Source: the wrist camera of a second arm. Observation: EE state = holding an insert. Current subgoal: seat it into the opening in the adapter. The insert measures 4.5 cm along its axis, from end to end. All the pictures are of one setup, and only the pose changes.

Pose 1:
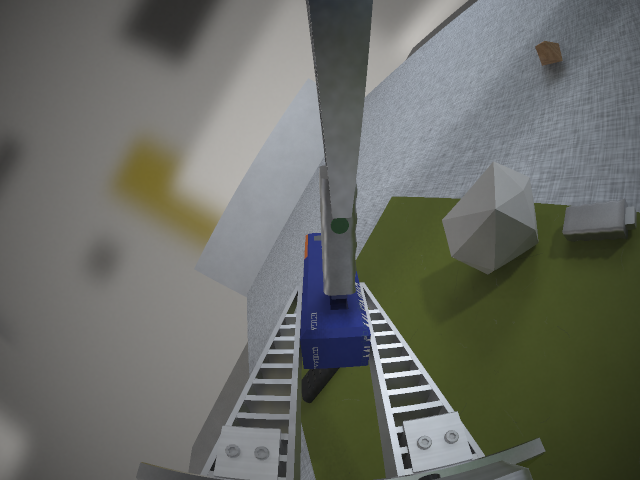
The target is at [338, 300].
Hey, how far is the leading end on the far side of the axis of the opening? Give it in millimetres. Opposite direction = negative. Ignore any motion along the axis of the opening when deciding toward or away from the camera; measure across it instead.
0.0
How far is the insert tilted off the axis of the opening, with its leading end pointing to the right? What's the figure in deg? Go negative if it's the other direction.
0.0
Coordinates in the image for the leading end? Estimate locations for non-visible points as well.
[338, 291]
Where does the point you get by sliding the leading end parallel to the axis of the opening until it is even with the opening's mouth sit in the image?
[338, 300]

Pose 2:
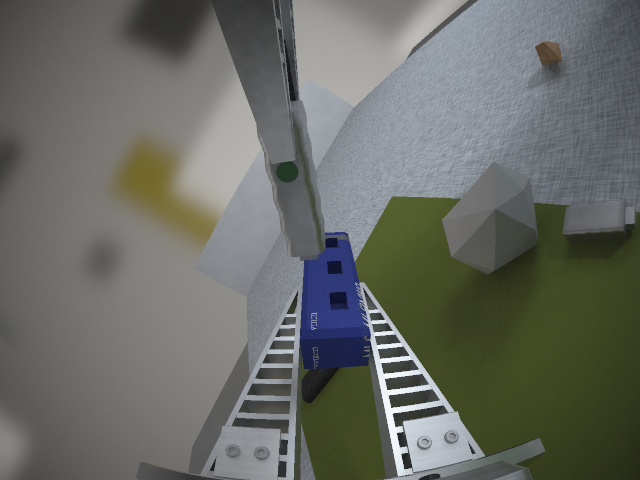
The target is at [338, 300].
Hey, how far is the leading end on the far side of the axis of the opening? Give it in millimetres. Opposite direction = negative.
-6.2
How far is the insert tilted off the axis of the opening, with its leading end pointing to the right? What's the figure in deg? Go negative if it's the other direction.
6.4
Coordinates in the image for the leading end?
[310, 250]
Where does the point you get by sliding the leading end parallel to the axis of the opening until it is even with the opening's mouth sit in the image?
[314, 312]

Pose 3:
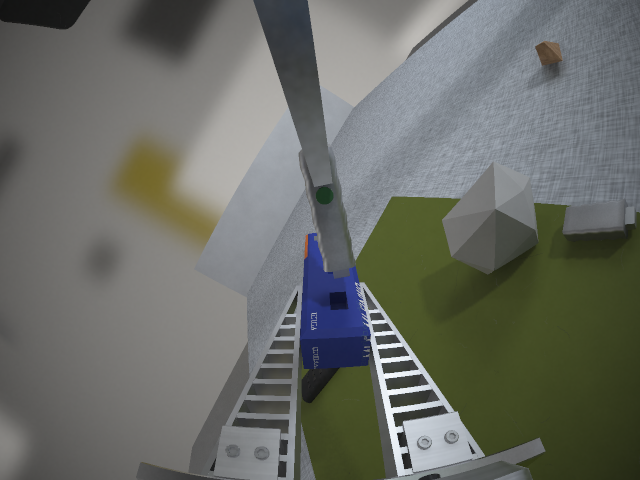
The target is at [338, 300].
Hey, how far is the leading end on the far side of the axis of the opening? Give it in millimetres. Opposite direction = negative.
2.4
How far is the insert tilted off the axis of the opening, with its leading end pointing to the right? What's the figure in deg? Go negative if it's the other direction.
10.0
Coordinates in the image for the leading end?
[341, 271]
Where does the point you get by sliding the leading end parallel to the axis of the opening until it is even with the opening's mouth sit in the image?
[341, 296]

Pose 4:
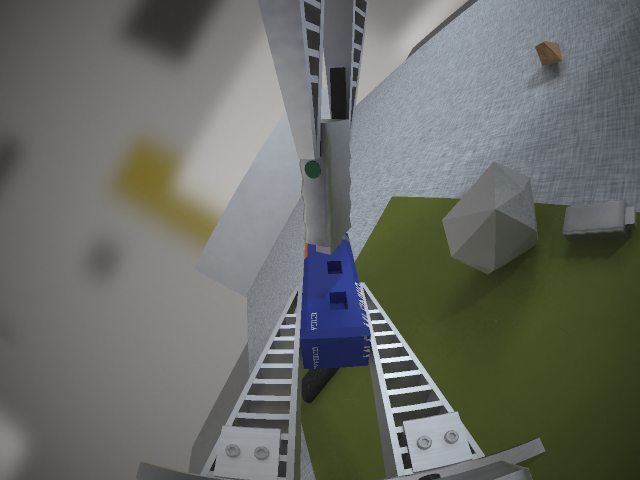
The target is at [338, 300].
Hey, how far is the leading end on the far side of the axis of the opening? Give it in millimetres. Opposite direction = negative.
6.3
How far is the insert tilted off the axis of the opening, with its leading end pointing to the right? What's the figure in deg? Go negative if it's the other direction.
0.0
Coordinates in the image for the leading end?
[329, 247]
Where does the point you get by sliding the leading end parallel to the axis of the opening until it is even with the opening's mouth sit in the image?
[330, 290]

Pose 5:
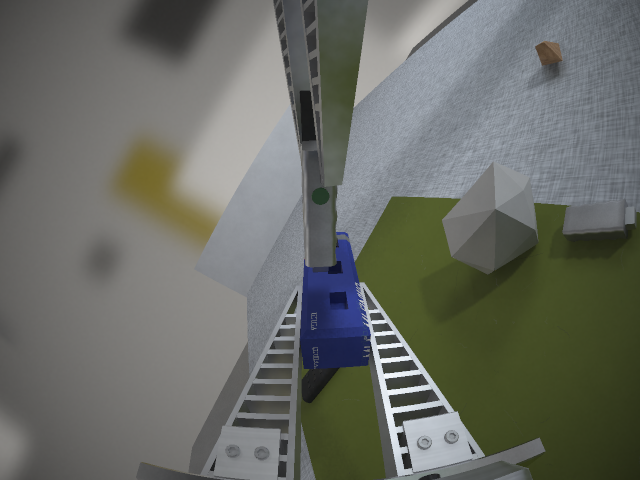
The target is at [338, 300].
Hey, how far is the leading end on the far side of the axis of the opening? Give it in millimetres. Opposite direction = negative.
6.8
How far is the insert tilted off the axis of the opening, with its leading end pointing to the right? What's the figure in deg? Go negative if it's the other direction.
-1.6
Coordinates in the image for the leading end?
[319, 264]
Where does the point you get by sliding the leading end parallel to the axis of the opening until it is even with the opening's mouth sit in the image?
[320, 290]

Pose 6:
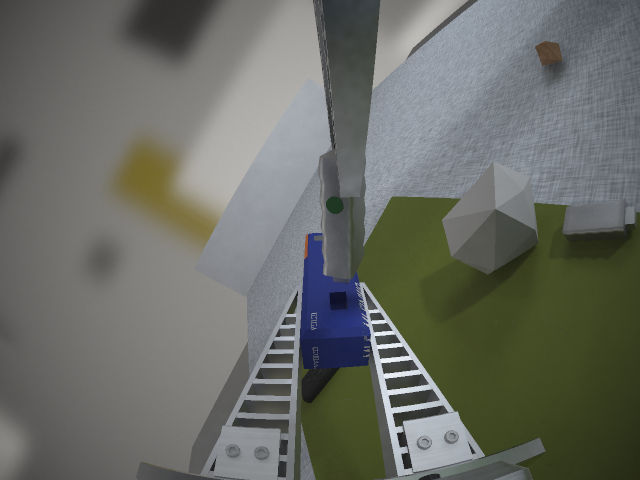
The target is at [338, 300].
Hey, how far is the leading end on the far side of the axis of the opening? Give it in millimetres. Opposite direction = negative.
2.2
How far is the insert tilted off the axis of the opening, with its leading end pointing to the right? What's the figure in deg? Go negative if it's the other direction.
0.2
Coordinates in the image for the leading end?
[344, 275]
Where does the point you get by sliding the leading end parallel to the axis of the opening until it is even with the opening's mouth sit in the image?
[344, 296]

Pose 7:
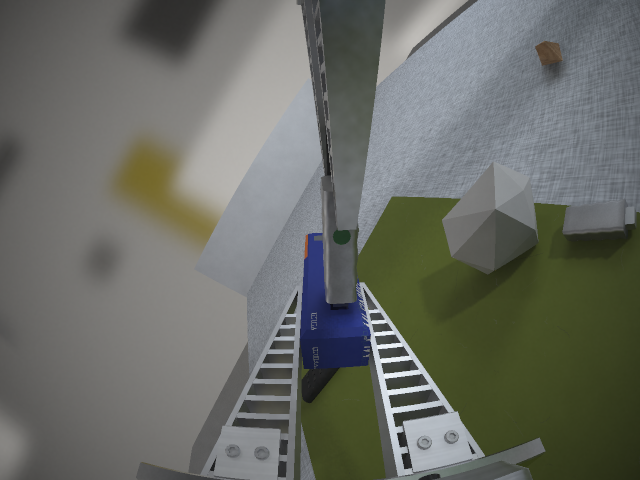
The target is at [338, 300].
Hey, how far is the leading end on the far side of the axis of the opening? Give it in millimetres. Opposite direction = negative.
0.0
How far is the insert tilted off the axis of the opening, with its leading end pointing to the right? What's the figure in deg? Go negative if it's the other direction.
0.0
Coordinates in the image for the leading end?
[339, 298]
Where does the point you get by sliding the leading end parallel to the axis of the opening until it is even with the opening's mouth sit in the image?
[339, 300]

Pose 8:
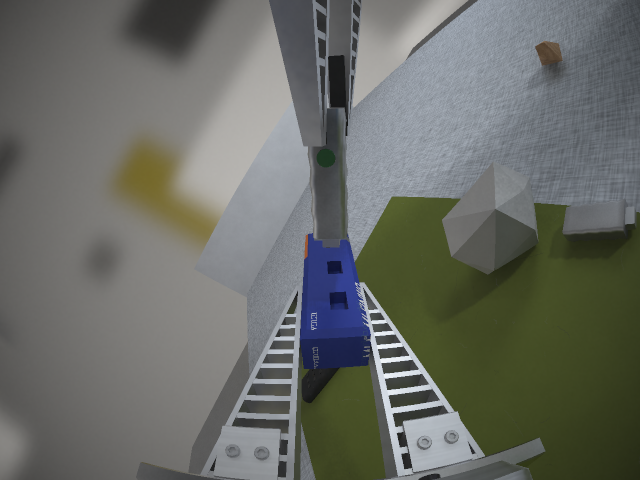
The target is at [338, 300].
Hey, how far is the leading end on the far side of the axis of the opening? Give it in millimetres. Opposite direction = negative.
3.2
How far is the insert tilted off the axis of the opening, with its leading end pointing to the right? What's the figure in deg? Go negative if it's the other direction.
0.5
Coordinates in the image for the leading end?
[332, 241]
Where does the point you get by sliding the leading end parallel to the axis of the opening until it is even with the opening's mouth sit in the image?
[333, 295]
